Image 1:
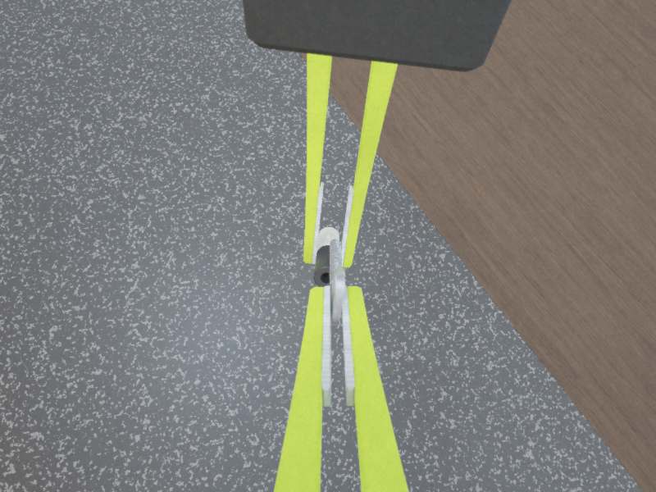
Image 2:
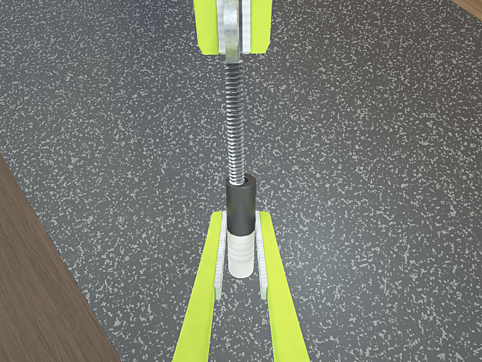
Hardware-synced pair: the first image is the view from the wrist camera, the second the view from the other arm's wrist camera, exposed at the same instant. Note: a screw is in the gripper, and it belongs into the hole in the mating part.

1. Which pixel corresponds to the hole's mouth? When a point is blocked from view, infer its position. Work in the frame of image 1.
(326, 278)

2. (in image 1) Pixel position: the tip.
(335, 243)

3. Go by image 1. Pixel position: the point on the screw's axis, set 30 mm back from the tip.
(336, 289)

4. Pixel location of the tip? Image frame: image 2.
(236, 181)

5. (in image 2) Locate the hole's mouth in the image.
(240, 179)

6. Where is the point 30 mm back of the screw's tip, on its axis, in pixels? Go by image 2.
(233, 50)

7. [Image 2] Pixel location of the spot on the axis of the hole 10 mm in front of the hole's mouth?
(240, 152)

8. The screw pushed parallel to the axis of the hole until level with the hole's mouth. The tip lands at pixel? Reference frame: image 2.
(237, 216)

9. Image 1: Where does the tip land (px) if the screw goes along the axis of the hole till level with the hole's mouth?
(335, 231)

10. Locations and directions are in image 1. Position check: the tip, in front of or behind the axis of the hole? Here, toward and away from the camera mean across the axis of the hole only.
in front

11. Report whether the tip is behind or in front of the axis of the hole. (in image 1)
in front
